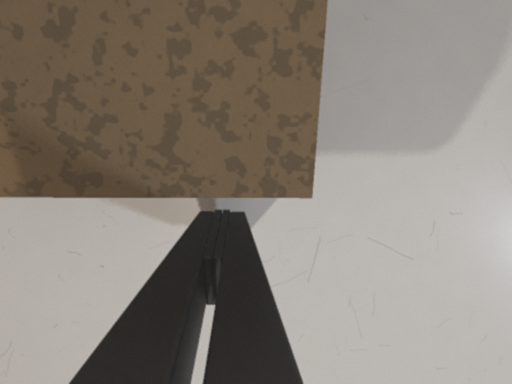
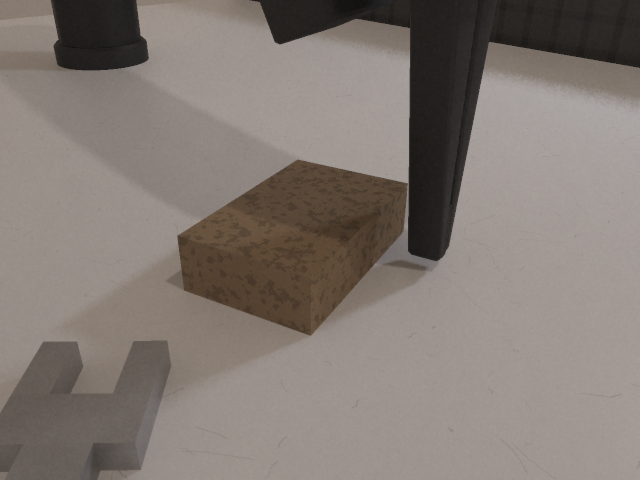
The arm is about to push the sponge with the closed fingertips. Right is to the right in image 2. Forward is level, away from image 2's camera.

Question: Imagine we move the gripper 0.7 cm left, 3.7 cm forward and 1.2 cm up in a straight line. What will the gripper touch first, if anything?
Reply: The sponge
